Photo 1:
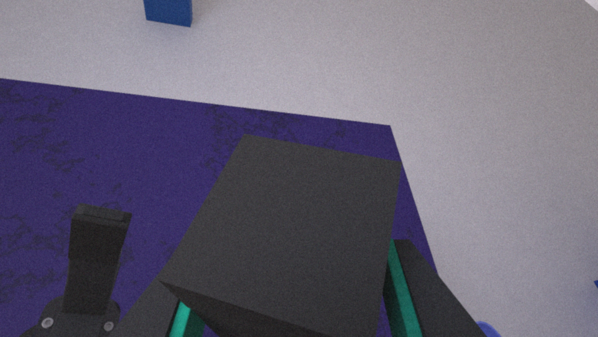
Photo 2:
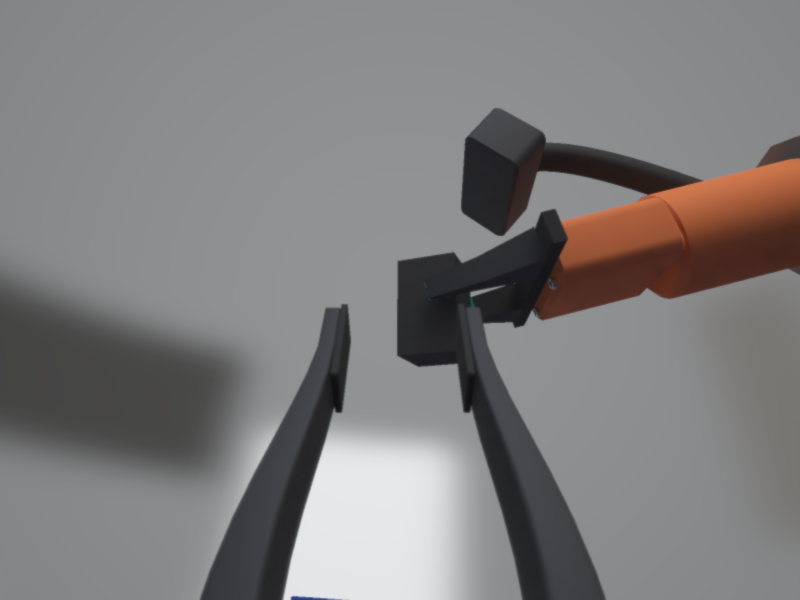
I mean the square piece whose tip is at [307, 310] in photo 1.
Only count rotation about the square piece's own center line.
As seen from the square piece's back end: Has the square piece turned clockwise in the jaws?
yes
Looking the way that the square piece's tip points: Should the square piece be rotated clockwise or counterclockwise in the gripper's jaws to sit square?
counterclockwise
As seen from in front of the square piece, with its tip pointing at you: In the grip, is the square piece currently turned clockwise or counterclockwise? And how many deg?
counterclockwise, 18°
